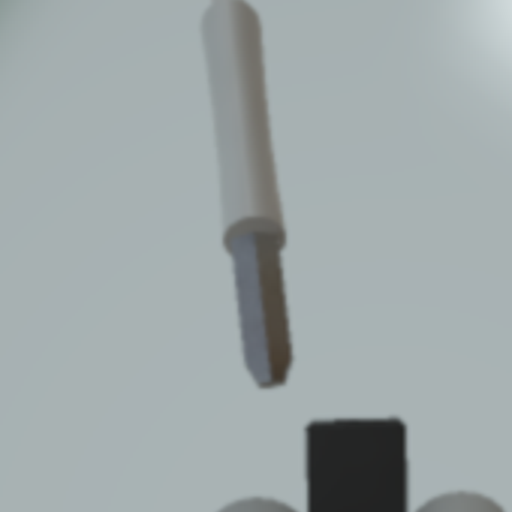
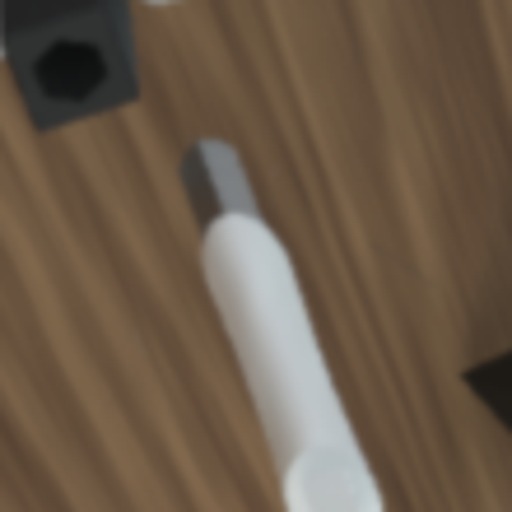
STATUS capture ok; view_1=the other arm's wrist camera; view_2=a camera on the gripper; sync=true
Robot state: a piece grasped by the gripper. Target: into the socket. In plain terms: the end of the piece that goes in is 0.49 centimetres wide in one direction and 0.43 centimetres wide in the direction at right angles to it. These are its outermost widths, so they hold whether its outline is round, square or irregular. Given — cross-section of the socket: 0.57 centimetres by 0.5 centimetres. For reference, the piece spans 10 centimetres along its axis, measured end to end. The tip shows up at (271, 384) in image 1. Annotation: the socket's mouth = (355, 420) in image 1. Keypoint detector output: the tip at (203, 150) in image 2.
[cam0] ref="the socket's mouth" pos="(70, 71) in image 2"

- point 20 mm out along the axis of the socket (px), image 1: (349, 178)
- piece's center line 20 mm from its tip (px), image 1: (247, 173)
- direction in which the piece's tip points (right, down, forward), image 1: [0.13, 0.99, -0.08]
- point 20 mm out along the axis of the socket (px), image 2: (81, 218)
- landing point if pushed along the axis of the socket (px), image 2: (199, 129)
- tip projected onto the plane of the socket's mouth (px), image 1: (272, 420)
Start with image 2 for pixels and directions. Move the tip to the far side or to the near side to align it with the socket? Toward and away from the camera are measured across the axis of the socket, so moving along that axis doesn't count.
near side
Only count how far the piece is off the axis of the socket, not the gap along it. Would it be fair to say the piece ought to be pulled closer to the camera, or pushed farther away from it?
pulled
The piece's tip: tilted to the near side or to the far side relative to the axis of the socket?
near side
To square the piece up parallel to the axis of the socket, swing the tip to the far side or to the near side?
far side
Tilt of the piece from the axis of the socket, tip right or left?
left
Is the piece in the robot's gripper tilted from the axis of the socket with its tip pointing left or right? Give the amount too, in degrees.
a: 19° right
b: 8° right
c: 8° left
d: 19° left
c
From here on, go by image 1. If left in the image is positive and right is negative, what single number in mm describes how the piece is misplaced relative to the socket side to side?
+7 mm
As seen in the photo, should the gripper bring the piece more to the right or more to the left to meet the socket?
It should bring it more to the right.
